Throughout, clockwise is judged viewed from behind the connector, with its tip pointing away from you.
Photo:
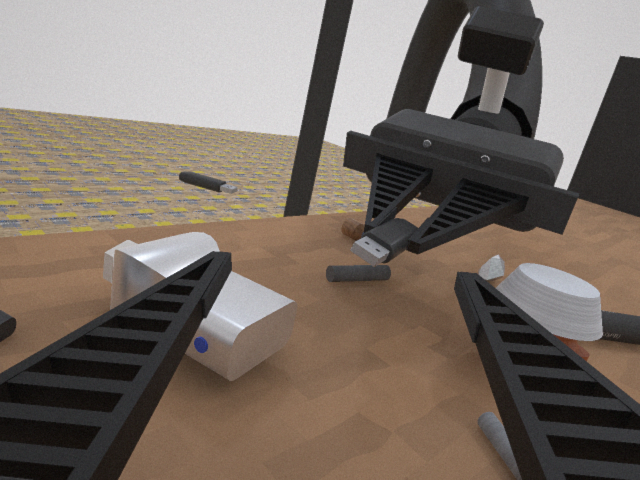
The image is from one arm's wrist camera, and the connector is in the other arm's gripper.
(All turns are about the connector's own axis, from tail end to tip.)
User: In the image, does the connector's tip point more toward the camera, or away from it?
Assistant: Toward

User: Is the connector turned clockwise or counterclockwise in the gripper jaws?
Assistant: Counterclockwise
